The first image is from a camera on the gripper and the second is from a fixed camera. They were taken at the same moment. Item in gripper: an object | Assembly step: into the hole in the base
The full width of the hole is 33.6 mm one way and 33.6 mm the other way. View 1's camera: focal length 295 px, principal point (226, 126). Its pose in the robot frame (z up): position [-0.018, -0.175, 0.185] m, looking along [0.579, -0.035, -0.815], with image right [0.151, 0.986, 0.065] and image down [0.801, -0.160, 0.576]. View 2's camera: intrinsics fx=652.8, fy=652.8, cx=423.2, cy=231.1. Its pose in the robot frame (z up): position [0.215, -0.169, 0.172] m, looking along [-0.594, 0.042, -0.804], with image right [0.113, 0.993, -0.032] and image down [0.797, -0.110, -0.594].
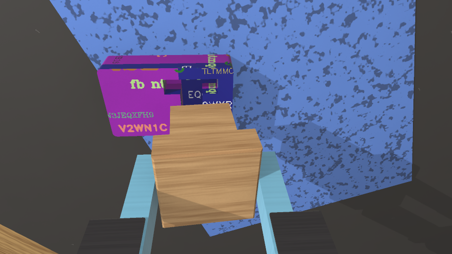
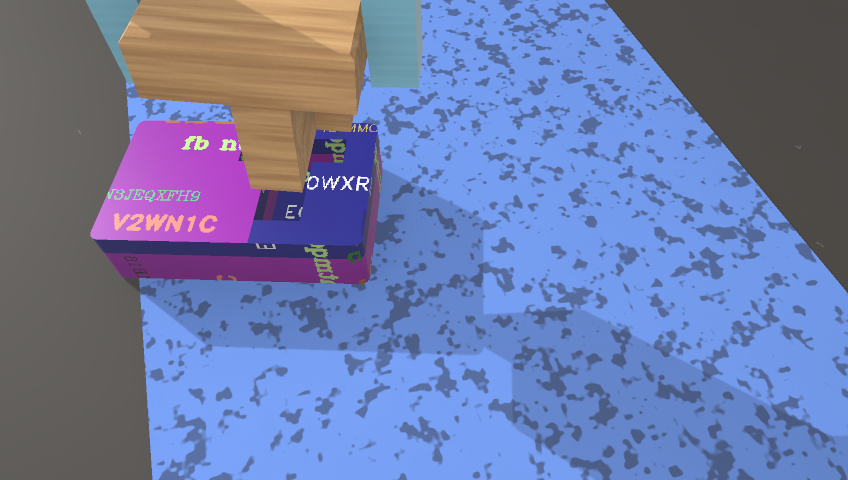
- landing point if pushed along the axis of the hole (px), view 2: (301, 191)
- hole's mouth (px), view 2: (286, 177)
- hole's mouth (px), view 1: (191, 103)
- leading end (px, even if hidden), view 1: (200, 127)
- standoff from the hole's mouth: 19.6 mm
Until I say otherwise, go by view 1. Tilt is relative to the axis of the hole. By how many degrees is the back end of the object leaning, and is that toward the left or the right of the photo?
5°, toward the right.
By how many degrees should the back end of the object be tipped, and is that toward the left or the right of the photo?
5°, toward the left.
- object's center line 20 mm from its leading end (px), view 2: (279, 92)
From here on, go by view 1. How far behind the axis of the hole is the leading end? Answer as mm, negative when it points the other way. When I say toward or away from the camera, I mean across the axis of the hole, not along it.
5.2
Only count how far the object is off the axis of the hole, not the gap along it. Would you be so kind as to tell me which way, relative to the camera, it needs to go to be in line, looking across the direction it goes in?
Toward the camera
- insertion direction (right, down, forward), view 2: [0.03, 0.59, 0.80]
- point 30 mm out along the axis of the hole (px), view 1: (190, 130)
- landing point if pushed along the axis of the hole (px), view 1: (200, 110)
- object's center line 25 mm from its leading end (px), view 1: (204, 154)
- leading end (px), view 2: (288, 146)
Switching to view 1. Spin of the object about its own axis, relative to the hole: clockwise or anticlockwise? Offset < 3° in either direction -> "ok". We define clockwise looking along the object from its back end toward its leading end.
ok
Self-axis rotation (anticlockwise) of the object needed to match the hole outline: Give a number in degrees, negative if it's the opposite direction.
1
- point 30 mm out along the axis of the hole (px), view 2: (264, 105)
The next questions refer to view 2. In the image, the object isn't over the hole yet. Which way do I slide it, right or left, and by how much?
Left, 3.1 mm
